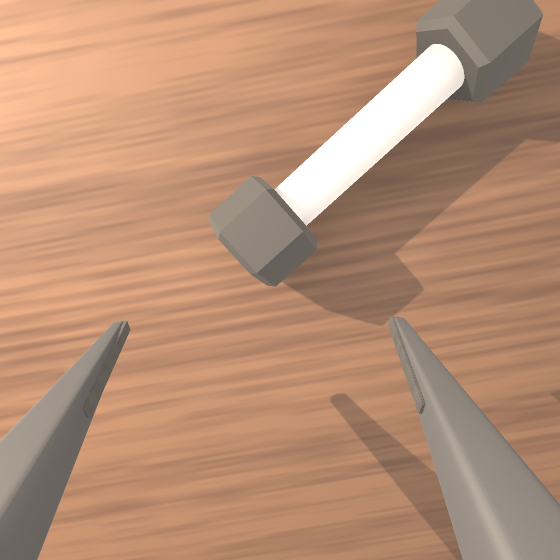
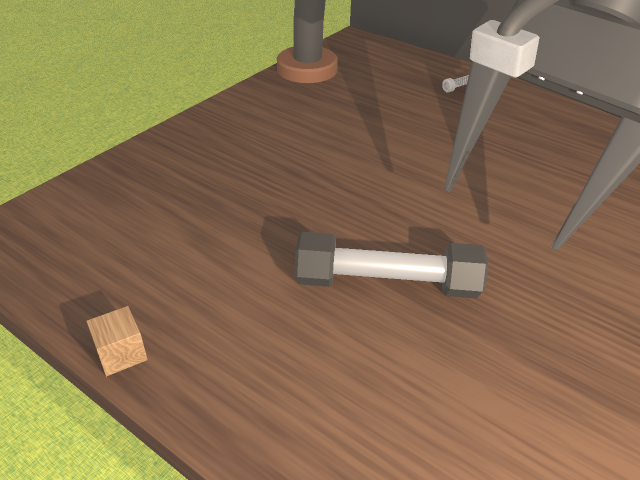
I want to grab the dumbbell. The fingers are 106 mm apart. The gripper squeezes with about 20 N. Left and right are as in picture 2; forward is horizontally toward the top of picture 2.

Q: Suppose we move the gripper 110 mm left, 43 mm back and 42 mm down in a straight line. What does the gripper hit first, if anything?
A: The dumbbell
